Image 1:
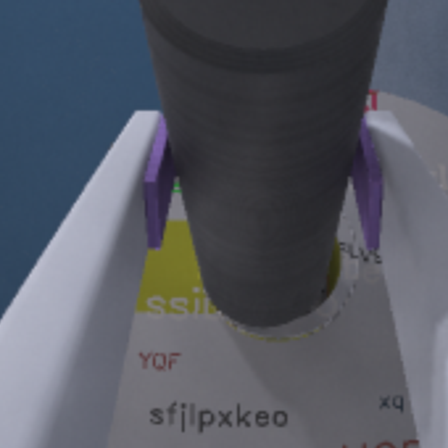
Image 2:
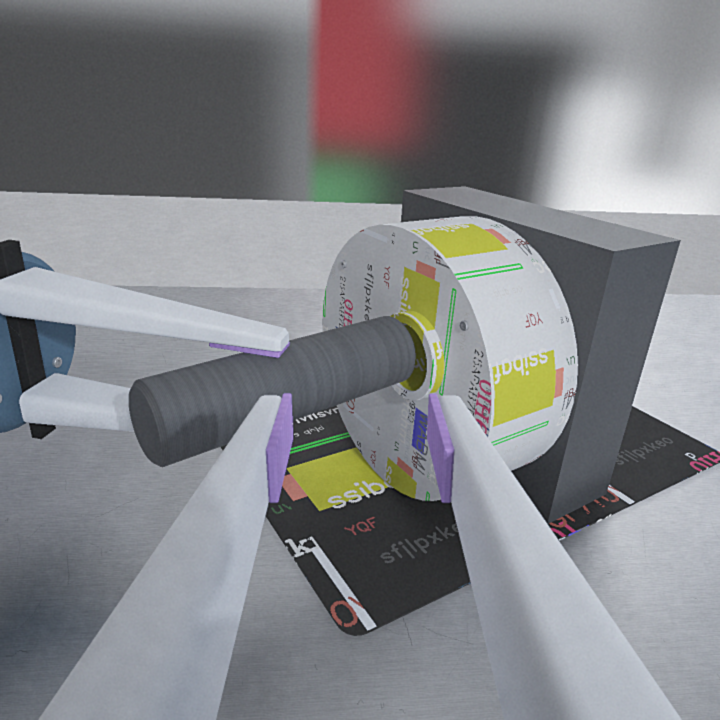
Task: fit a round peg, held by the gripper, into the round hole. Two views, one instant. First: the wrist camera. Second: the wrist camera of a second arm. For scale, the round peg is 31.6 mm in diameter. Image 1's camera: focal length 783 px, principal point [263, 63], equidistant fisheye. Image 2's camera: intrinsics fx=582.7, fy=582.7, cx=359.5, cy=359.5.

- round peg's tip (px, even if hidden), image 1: [263, 269]
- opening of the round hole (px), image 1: [278, 258]
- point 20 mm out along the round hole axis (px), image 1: [280, 240]
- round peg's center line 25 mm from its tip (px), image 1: [263, 234]
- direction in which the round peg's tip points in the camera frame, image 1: [0.00, 0.55, 0.84]
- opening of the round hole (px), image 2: [404, 357]
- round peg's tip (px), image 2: [394, 348]
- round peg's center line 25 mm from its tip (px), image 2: [352, 361]
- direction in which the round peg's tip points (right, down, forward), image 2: [0.76, -0.24, 0.60]
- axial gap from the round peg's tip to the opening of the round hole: 4 mm
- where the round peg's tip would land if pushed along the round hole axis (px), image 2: [400, 346]
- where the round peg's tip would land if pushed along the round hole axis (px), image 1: [263, 272]
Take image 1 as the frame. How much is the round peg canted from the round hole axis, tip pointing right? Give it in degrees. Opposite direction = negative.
1
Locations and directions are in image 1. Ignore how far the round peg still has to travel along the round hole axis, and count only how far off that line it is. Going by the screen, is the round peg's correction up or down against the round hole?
The correction is up on the screen.
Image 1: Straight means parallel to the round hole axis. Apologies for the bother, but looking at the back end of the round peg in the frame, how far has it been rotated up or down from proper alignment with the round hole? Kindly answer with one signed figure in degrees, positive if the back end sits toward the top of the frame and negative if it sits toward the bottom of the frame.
+7°
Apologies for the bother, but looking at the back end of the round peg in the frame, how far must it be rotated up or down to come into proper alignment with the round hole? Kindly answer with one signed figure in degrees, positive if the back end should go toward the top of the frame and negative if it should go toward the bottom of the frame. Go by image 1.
-7°
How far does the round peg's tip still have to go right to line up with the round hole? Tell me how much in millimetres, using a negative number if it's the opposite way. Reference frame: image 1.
4
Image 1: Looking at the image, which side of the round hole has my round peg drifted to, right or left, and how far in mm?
Left, 4 mm
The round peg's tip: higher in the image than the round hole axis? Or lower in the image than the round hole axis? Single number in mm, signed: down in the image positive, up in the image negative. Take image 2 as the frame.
-5
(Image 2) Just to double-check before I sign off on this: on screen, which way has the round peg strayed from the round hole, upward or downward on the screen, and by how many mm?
Upward, 5 mm
